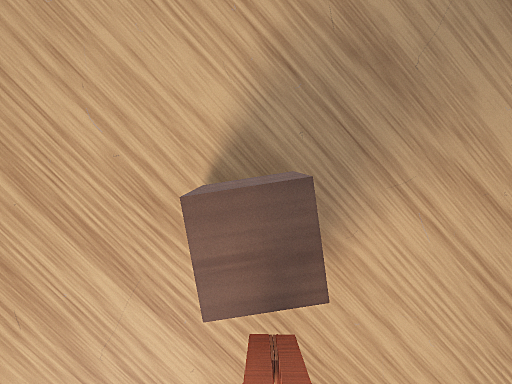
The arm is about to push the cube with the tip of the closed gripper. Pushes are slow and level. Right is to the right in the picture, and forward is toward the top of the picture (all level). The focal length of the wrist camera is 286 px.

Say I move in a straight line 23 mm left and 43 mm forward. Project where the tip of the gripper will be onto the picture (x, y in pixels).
(221, 253)

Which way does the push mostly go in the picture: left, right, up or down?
up

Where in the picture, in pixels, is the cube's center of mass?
(255, 234)

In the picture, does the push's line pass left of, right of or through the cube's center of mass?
Left of it

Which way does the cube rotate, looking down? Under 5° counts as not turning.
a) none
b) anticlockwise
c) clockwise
c

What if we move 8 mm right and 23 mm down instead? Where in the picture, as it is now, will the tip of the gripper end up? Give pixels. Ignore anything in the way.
(283, 317)

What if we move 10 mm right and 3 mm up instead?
(295, 348)

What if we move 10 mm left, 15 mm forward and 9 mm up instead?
(250, 325)

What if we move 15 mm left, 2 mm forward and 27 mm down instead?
(241, 309)
